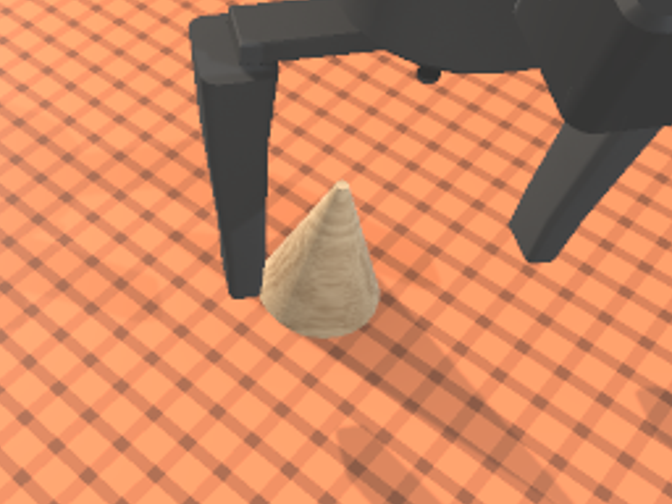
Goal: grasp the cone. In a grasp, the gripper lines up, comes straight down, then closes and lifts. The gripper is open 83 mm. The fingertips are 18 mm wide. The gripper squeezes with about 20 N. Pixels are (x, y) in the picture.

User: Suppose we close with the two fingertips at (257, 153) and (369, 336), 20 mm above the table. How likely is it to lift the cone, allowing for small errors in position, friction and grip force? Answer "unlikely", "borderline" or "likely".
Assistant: likely
